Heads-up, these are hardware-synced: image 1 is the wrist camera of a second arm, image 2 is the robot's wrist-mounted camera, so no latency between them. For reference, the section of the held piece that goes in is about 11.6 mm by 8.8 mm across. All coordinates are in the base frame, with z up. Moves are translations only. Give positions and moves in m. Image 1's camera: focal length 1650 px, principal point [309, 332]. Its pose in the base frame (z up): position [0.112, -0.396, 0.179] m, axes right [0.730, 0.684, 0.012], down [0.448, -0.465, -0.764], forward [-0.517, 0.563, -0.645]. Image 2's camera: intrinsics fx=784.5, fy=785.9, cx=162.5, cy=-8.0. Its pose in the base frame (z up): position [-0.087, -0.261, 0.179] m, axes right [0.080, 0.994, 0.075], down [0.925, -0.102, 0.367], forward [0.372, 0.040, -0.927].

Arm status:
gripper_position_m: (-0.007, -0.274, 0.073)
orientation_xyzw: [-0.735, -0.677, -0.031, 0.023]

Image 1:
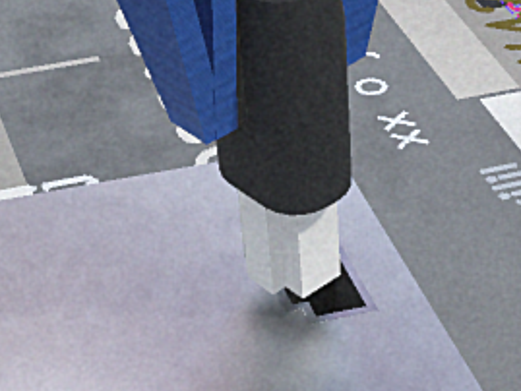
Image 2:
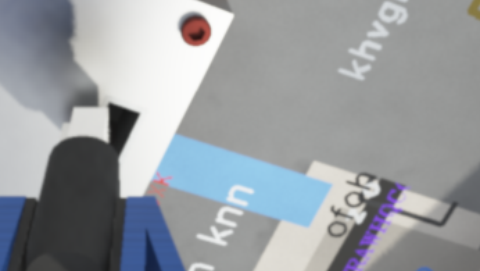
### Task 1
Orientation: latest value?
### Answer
[-0.735, -0.677, -0.031, 0.023]
